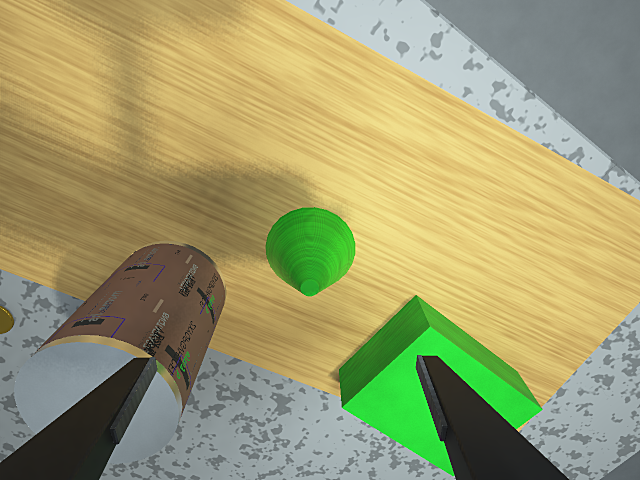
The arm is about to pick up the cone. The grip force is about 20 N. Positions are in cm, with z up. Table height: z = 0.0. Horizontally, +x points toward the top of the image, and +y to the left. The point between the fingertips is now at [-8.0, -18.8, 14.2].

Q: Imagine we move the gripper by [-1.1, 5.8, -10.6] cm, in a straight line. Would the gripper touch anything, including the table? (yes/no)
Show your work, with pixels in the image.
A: Path of the gripper's tip: [286, 361] to [200, 258]
Height above the table: 14.2 cm to 3.7 cm
After 9.7 cm, a finger hits the can at [74, 342].
Answer: yes

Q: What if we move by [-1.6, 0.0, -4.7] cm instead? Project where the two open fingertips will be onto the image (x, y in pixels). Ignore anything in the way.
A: [199, 321] and [389, 320]

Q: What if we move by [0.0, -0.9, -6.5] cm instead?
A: [224, 272] and [404, 272]
